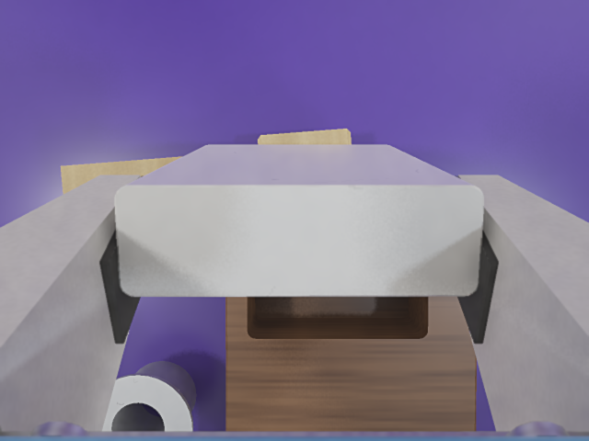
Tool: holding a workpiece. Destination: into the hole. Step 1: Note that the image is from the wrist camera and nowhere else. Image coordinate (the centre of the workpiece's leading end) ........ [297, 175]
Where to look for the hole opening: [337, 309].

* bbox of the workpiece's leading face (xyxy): [200, 144, 394, 204]
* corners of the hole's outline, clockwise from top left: [247, 280], [428, 280], [428, 338], [247, 338]
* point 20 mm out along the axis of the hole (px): [343, 325]
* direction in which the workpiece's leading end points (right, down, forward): [-0.01, -0.19, 0.98]
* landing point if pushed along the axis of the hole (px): [297, 176]

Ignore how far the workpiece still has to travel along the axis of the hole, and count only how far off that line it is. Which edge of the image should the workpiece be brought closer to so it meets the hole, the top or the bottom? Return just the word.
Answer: bottom

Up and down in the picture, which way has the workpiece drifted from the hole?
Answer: Up

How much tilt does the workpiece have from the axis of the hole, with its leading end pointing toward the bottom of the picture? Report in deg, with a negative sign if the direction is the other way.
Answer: -9

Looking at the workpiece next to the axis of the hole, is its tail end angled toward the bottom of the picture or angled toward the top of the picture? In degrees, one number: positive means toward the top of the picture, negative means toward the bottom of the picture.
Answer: -9

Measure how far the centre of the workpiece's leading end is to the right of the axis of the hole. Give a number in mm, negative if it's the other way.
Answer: -10

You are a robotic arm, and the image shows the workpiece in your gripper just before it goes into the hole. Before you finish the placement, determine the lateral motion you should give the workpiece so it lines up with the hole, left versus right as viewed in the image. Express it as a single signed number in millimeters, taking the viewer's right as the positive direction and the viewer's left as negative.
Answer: +10 mm
